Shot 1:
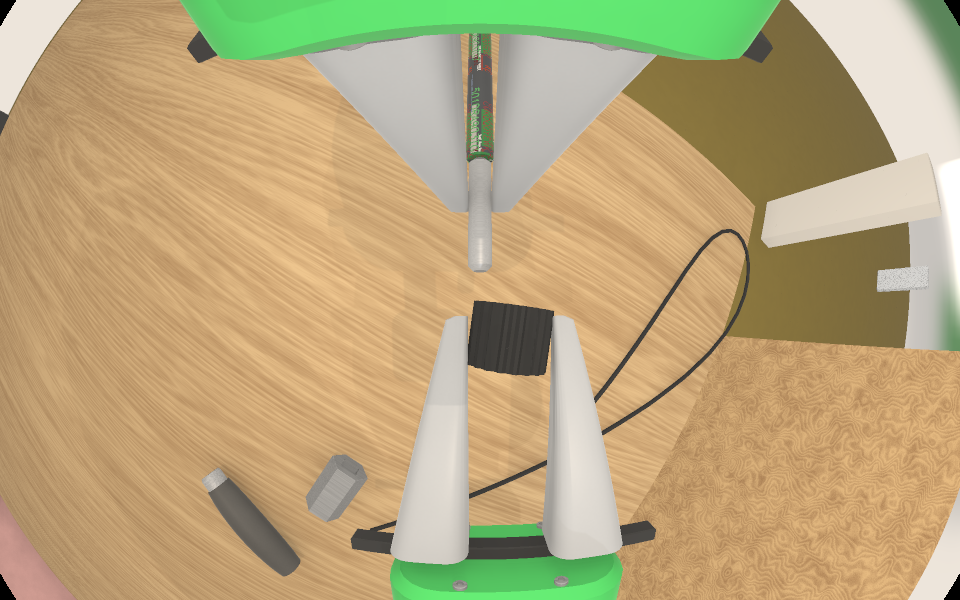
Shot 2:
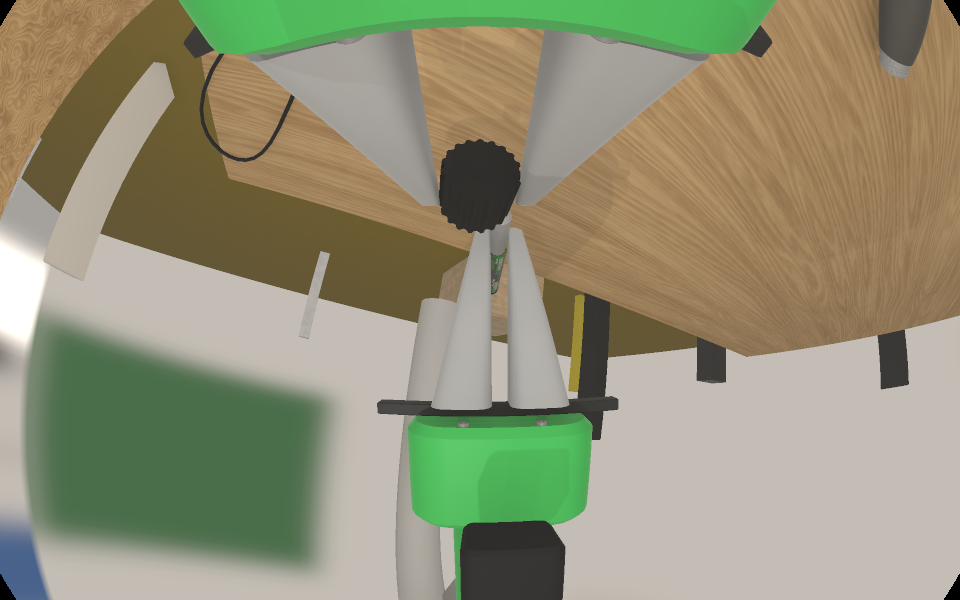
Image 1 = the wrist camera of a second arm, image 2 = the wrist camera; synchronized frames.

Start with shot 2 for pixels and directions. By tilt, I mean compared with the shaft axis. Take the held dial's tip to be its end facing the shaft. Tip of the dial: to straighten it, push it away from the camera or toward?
Away

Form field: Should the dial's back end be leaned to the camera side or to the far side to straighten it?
The back end should be leaned 4.7° to the camera side.

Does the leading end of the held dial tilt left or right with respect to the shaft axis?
left

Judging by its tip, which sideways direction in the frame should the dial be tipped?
Right

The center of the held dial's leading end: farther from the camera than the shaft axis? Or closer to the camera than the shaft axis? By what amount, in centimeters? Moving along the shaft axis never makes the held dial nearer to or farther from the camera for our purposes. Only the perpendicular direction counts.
closer, 0.15 cm

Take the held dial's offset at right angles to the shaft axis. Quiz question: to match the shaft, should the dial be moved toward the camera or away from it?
Away from it

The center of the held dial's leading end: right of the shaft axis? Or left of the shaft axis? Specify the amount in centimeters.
left, 1.18 cm

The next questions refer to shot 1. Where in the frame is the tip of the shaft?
(479, 271)

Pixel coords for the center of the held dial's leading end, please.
(514, 306)

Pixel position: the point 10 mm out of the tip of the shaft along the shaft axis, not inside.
(479, 299)

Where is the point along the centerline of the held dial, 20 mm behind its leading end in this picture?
(506, 362)

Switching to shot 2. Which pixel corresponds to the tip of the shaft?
(502, 214)

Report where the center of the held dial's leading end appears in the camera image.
(474, 201)

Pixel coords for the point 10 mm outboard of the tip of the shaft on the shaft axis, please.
(503, 203)

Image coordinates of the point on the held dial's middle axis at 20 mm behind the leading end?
(481, 172)

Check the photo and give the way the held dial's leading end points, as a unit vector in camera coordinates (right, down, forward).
[-0.14, 0.27, 0.95]

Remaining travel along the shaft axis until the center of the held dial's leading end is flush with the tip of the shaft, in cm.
1.25 cm

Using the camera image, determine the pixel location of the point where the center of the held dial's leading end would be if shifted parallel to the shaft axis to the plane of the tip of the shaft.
(474, 215)

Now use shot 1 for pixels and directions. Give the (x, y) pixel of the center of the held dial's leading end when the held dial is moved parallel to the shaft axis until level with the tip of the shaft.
(513, 270)

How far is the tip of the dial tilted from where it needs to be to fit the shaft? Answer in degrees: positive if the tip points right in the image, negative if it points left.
+7.9°

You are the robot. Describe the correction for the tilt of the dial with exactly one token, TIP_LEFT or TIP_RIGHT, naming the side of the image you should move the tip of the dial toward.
TIP_LEFT

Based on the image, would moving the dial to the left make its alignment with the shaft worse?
No
